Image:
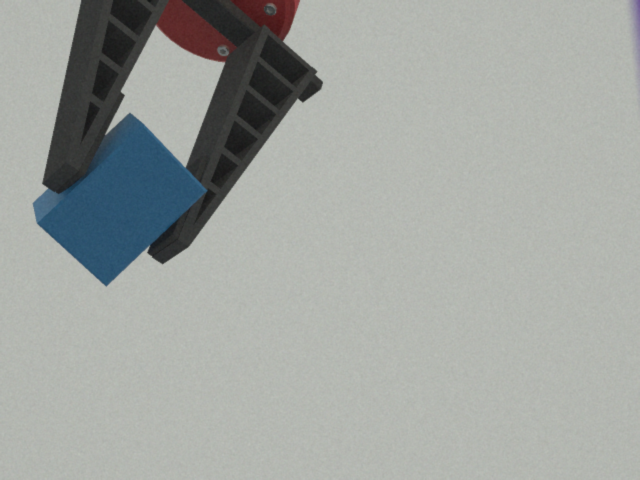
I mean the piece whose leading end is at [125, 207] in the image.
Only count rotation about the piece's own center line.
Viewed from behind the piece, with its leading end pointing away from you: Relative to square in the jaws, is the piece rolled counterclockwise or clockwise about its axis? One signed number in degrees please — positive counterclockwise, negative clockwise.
9.7
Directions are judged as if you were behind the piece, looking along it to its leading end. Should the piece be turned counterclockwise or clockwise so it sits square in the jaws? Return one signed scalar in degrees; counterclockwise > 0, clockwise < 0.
-9.7
